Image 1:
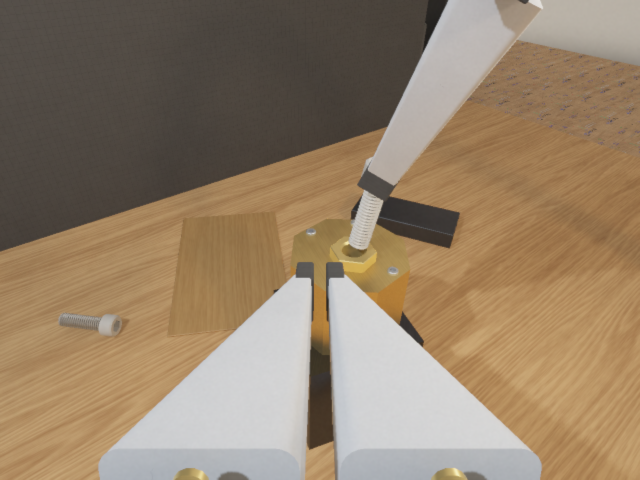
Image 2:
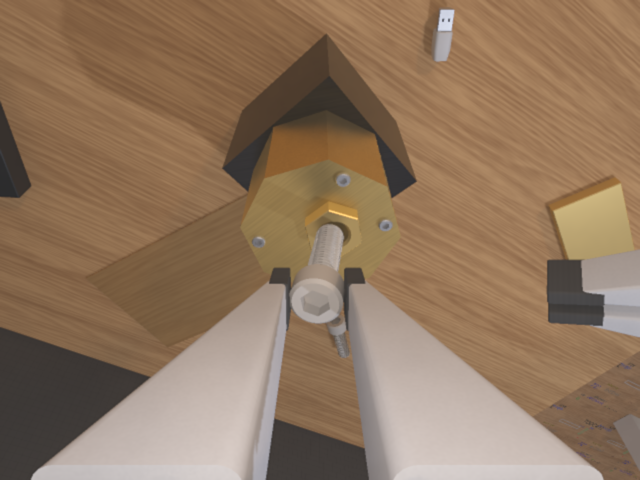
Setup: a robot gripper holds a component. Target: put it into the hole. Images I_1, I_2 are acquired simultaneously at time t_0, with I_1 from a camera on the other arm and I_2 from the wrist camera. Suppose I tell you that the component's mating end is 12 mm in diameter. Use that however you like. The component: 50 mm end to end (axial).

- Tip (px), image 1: (358, 243)
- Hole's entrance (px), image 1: (353, 249)
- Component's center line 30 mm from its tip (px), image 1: (372, 198)
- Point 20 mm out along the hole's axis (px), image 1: (356, 220)
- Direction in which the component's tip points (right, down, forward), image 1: [-0.22, 0.82, 0.54]
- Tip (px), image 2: (329, 235)
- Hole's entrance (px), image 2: (333, 235)
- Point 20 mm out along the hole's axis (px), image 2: (335, 264)
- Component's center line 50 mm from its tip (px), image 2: (315, 303)
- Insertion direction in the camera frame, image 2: [0.00, -0.61, 0.79]
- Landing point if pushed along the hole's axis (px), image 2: (329, 231)
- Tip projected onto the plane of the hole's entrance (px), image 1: (357, 248)
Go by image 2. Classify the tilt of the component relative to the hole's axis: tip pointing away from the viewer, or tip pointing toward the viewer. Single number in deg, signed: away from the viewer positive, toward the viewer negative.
10
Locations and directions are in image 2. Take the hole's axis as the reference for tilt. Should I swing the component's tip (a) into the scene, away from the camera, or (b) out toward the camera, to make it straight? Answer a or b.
b
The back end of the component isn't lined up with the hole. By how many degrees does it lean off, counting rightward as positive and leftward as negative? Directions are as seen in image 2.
-7°
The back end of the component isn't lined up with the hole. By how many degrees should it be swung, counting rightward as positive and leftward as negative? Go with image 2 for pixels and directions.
+7°
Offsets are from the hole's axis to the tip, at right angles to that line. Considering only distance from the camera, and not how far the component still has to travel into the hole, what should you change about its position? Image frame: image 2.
Move it farther from the camera
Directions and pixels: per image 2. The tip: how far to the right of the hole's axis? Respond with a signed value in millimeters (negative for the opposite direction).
-2
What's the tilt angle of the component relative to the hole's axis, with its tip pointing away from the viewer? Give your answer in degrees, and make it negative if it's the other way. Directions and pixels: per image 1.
-5
